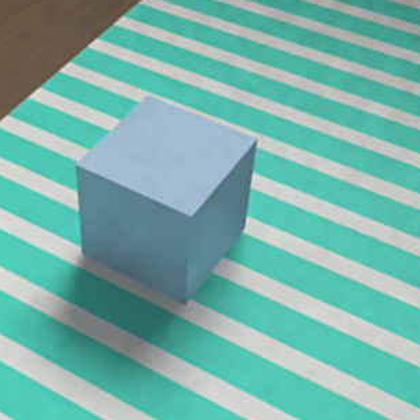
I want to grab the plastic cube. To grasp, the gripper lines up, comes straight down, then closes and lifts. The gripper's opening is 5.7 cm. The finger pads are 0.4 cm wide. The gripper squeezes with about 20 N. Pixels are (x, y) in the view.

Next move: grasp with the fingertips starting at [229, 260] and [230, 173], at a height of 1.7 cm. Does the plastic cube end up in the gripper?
No.
